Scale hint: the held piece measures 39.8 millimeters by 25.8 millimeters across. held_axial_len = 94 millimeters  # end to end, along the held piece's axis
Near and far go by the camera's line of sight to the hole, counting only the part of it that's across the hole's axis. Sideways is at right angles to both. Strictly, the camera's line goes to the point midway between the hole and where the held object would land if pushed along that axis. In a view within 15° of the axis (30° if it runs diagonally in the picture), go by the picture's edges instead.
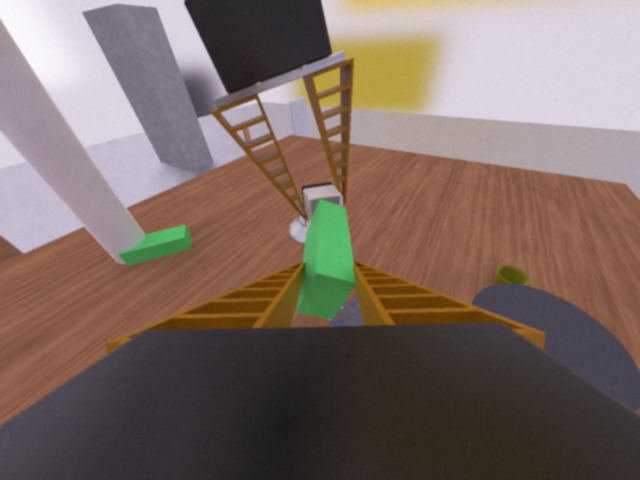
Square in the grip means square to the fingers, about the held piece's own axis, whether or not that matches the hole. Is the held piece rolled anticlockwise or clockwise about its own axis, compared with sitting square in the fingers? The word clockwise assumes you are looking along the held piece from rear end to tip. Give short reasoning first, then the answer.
Across its tip, its midline runs from (312, 216) to (337, 224)
Square in the fingers, that would run from (311, 221) to (338, 220)
So it's rolled about 22° clockwise
Answer: Clockwise
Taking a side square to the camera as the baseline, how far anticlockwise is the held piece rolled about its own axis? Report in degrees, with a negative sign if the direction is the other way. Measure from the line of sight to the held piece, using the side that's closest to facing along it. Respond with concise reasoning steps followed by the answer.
Across its tip, its midline runs from (312, 216) to (337, 224)
Square to the camera, that would run from (311, 220) to (338, 220)
So it's rolled about 20° clockwise
Answer: -20
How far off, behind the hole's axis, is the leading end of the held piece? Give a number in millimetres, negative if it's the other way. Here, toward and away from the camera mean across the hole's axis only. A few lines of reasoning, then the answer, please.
Tip at (325, 220), hole at (326, 218)
Gap along the axis ≈ 12.8 mm
Pushed straight in, it lands at (321, 214)
Its miss has a component of 5.5 px toward the viewer
Scale that way ≈ 0.83 px/mm
Offset = 5.5 / 0.83 = 6.6 mm
Answer: -6.6
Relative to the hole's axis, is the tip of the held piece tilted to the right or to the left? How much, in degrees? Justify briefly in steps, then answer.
Tip at (325, 220)
50 mm back along its center line: (325, 253)
If it were straight, that would be at (342, 250)
The difference has a component of 16.5 px to the left
At about 1.26 px/mm, that's 16.5 / 1.26 = 13.1 mm
Its rear end leans asin(13.1 / 50) = 15° that way, so its tip points to the right
Answer: 15° right
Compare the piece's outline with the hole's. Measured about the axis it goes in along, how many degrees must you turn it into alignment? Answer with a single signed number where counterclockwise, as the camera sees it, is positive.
+22 degrees
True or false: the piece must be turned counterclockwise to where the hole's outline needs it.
True
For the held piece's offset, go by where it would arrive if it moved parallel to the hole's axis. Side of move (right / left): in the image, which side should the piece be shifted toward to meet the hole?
Right
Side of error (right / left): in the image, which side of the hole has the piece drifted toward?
Left
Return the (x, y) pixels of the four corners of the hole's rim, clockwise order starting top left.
(310, 201), (340, 196), (340, 233), (314, 238)
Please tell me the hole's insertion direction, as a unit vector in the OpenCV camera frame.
[-0.28, -0.56, 0.78]
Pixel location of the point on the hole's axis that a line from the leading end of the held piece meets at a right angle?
(330, 224)
